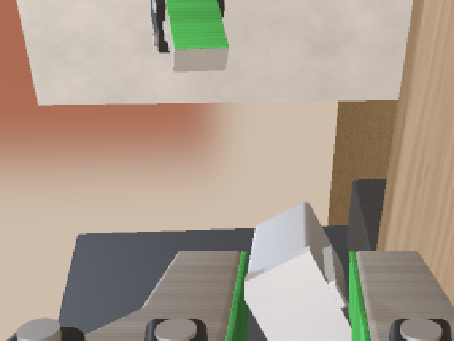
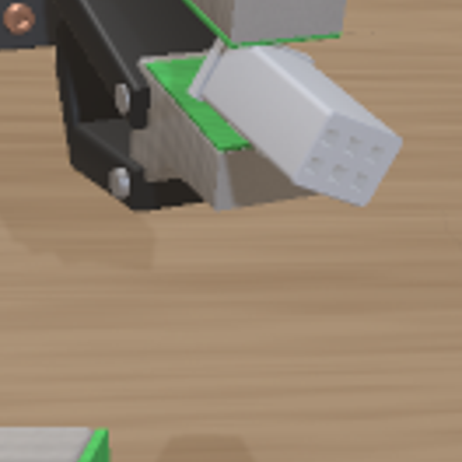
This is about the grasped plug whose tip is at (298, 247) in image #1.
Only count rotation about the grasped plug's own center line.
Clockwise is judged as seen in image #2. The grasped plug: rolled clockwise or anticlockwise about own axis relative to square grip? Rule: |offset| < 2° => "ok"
clockwise
